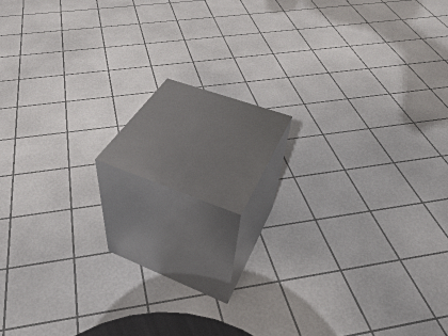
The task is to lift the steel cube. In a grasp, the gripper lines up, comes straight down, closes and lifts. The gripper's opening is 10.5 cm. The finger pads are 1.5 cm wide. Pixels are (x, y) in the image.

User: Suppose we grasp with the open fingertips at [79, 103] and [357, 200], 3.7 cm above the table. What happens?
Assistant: It's held firmly, and lifts cleanly.
